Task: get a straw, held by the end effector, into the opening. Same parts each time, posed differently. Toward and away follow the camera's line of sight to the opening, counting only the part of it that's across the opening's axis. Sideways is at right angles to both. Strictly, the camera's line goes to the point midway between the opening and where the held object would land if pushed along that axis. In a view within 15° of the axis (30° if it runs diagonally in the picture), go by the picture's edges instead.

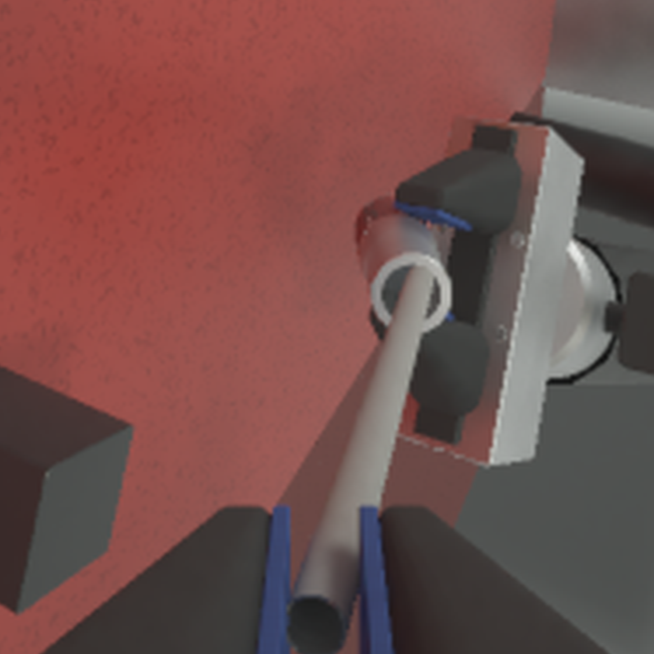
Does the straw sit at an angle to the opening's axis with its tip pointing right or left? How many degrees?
10° right
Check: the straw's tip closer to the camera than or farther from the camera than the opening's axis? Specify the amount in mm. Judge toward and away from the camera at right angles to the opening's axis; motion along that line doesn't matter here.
11.3 mm closer
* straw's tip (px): (420, 278)

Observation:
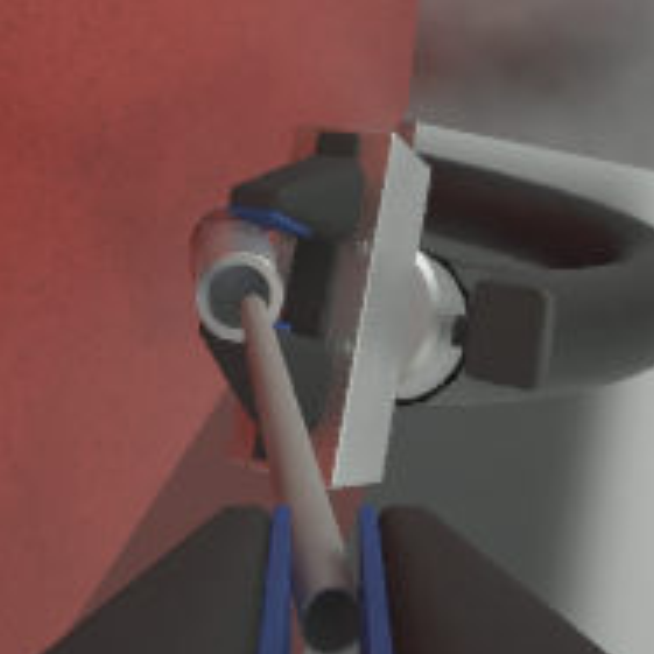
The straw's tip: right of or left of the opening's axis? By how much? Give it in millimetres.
2.9 mm right
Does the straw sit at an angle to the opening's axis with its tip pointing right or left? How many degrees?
0°
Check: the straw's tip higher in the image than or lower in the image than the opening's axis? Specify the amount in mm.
0.8 mm lower
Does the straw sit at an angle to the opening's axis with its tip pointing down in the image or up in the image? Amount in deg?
0°
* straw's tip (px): (252, 309)

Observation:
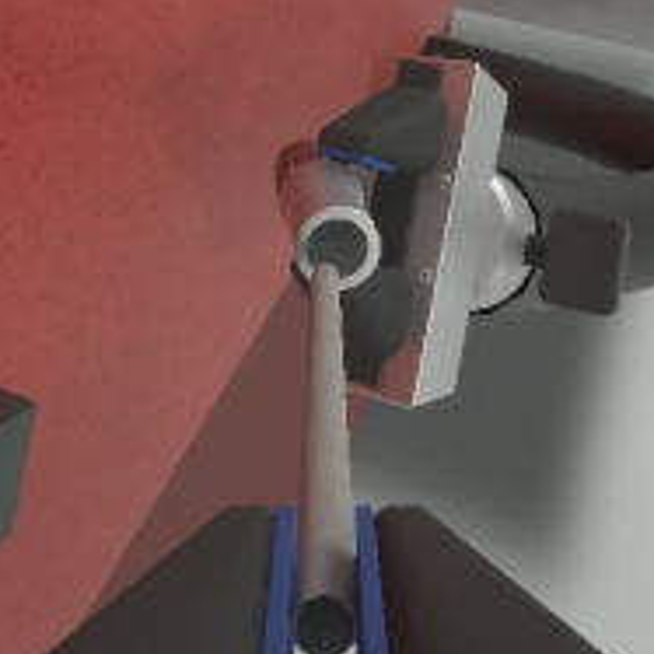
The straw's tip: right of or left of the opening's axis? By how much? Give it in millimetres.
5.3 mm left
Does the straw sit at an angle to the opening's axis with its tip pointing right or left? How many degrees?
4° right
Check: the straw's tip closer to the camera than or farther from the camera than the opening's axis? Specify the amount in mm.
1.9 mm farther
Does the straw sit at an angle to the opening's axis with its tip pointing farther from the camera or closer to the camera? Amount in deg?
7° farther
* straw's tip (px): (324, 277)

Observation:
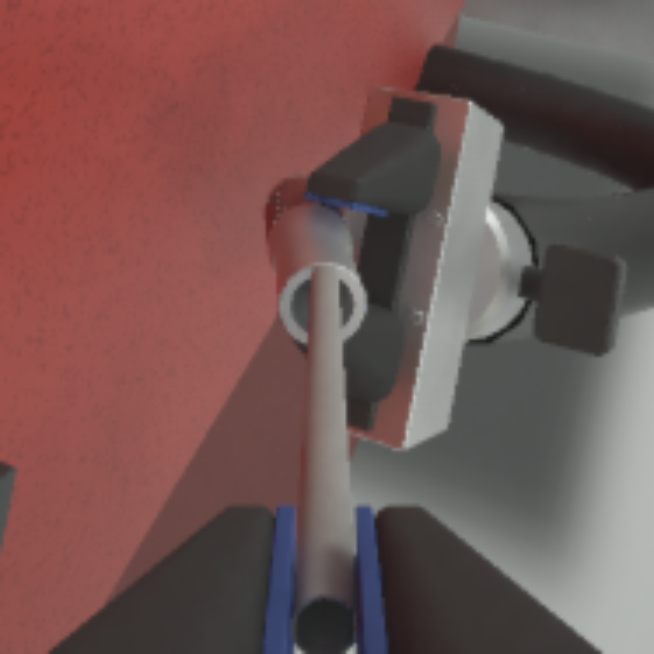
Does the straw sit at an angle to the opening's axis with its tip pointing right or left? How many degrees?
4° right
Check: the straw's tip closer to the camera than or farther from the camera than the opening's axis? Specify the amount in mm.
10.2 mm closer
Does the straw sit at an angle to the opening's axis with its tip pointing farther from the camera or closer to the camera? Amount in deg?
7° farther
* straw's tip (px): (324, 277)

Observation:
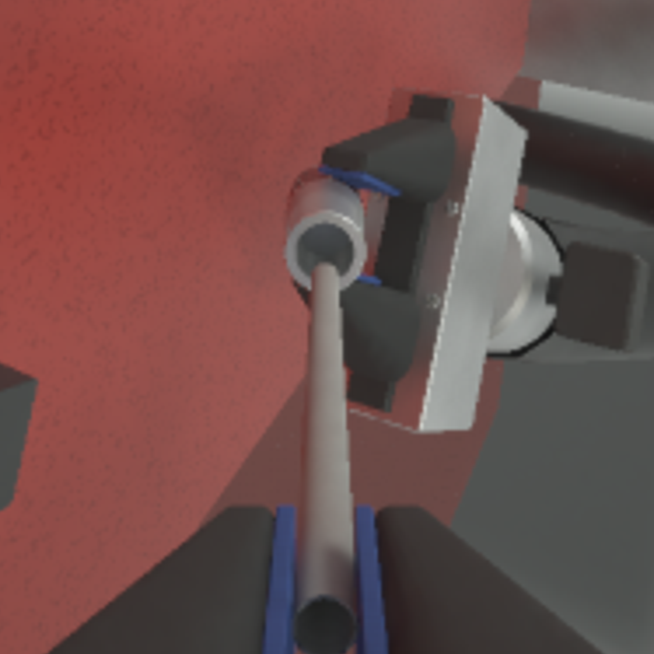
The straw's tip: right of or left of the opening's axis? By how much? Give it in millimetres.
0.0 mm
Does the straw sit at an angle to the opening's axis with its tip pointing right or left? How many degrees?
0°
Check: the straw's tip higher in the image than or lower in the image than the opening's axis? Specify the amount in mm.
0.0 mm
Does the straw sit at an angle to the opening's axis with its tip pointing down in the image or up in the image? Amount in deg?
0°
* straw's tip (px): (324, 277)

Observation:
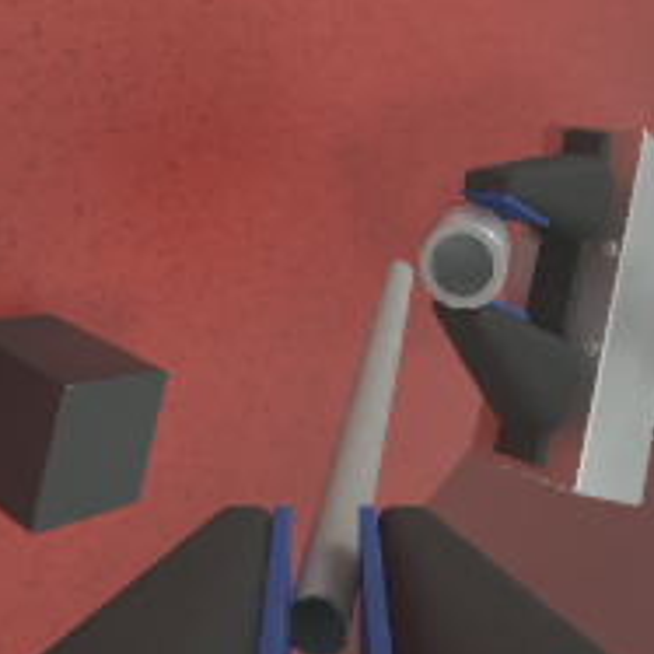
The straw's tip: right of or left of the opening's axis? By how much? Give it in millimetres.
14.6 mm left
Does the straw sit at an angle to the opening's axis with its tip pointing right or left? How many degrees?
3° left
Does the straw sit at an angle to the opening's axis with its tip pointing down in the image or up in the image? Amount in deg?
7° up
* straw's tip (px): (399, 274)

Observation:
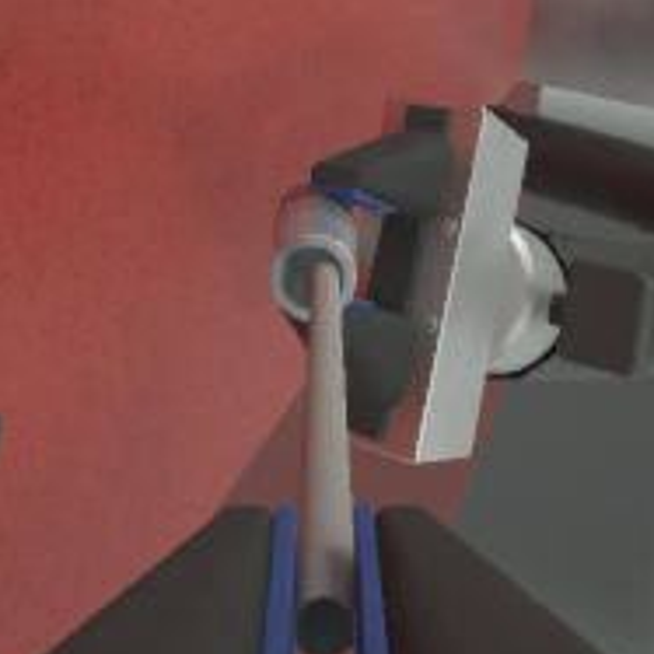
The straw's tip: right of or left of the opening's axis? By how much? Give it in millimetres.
3.2 mm right
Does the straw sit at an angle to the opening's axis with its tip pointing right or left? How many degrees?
0°
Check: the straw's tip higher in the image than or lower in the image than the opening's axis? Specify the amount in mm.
2.6 mm higher
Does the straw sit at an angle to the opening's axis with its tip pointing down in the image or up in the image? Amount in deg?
0°
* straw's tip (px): (324, 277)

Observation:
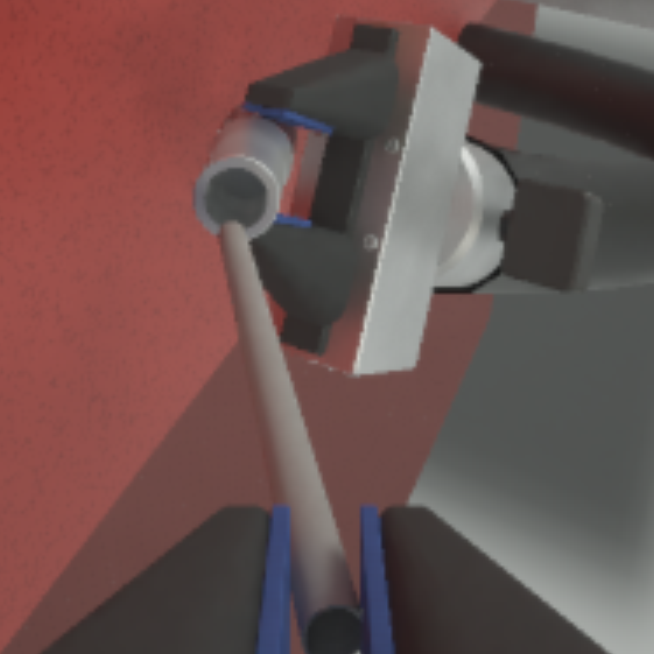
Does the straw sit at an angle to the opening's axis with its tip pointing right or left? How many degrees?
10° left
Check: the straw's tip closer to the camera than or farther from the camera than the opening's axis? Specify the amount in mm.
5.7 mm farther
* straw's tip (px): (231, 234)
